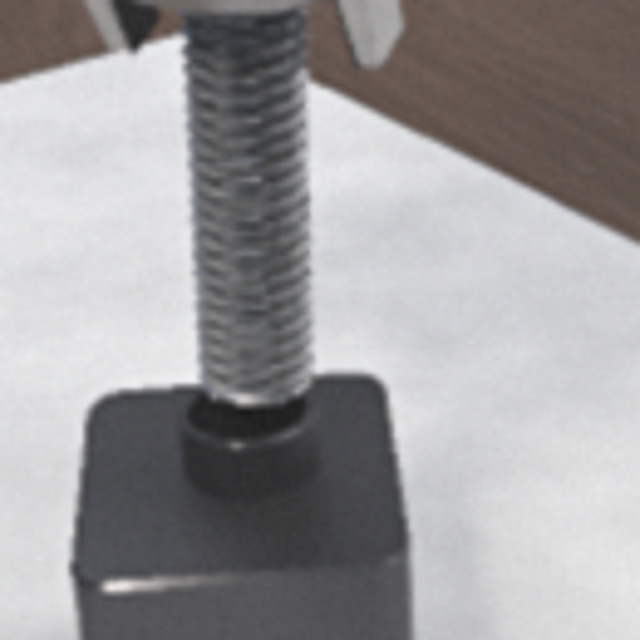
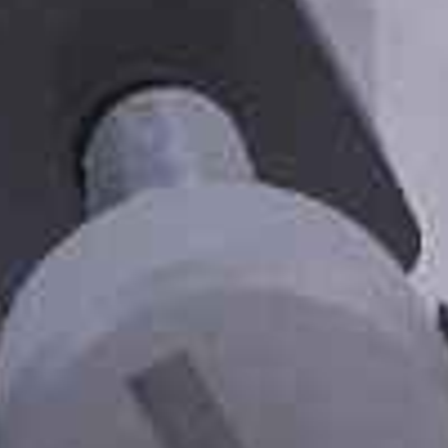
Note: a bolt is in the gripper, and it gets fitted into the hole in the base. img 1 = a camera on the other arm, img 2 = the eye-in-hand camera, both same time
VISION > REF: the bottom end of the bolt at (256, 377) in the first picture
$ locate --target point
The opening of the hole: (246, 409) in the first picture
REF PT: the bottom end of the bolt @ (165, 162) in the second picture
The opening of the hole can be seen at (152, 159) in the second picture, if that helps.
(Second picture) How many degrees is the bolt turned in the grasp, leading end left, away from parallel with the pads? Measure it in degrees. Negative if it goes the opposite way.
+5
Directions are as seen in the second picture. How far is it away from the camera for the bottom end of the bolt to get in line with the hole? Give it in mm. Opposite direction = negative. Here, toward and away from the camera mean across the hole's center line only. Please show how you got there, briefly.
The second picture: leading end at (165, 162), hole at (152, 159)
The first picture: leading end at (256, 377), hole at (246, 409)
Let g be the gap along the axis, d the offset away from the second picture's camera, and s the offset to the right in the second picture
s ≈ 1.6 mm
In the second picture it looks 0.3 mm out along the axis: 0.28 g + 0.96 d - 0.01 s = 0.3
In the first picture it looks 5.1 mm out along the axis: 0.88 g - 0.41 d - 0.25 s = 5.1
Solving: g = 5.6 mm, d = -1.3 mm
Answer: +1.3
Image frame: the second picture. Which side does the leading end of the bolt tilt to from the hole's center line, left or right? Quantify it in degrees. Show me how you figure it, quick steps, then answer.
Leading end at (165, 162)
50 mm back along its center line: (197, 309)
If it were straight, that would be at (164, 311)
The difference has a component of 32.8 px right
At about 10.53 px/mm, that's 32.8 / 10.53 = 3.1 mm
Its back end leans asin(3.1 / 50) = 4° that way, so its leading end points left
Answer: left, 4°
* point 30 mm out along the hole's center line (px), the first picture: (230, 247)
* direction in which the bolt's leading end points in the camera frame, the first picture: [0.10, 0.85, 0.51]
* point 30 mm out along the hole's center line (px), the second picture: (149, 236)
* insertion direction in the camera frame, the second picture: [-0.03, -0.22, 0.98]
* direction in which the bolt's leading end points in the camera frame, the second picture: [-0.09, -0.21, 0.97]
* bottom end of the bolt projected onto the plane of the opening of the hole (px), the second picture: (165, 149)
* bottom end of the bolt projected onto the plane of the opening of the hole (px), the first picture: (258, 407)
